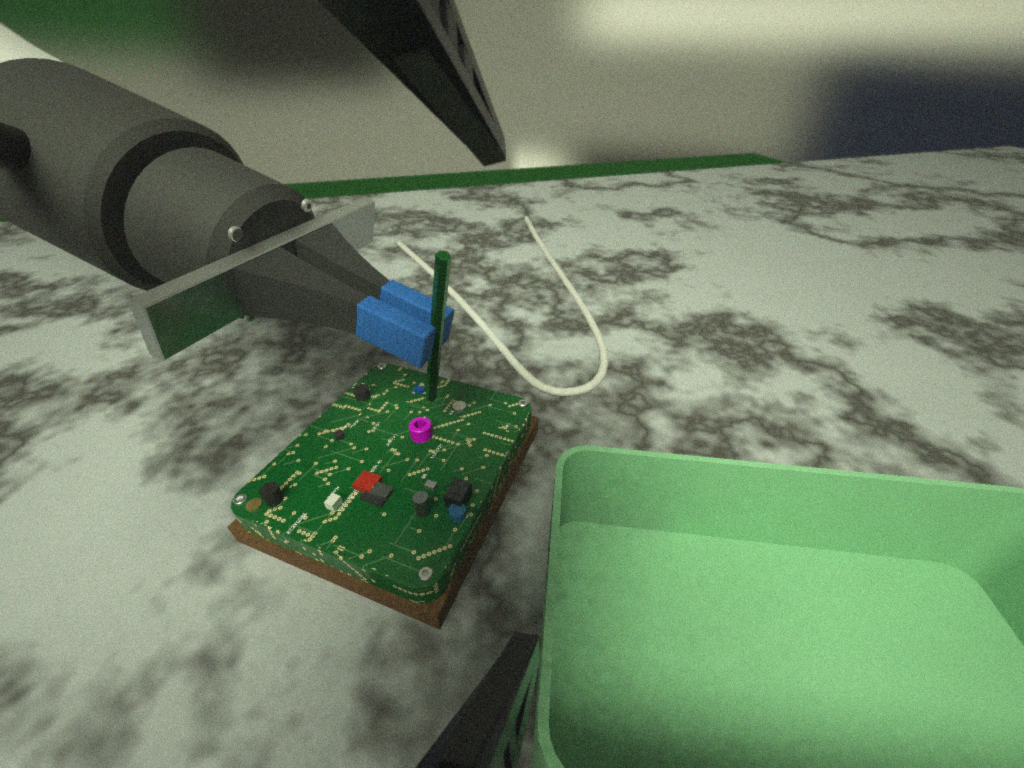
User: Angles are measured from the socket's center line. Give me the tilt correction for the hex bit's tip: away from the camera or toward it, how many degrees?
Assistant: Toward the camera, 19°
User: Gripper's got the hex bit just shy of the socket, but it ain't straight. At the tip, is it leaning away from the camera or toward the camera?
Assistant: Away
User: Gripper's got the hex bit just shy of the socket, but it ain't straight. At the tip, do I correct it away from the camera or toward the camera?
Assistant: Toward
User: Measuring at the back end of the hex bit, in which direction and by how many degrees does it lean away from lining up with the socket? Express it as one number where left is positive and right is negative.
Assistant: -7°
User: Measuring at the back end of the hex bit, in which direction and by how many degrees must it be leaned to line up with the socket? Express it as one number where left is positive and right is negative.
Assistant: +7°
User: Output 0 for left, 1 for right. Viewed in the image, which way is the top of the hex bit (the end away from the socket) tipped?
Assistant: 1
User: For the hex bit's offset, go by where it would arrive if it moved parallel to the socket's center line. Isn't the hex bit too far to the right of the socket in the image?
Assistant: Yes
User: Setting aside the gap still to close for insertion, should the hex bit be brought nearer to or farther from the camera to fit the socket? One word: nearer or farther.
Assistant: nearer
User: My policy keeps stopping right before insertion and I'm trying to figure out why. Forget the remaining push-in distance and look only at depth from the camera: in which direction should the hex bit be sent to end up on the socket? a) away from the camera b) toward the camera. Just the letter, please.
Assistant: b
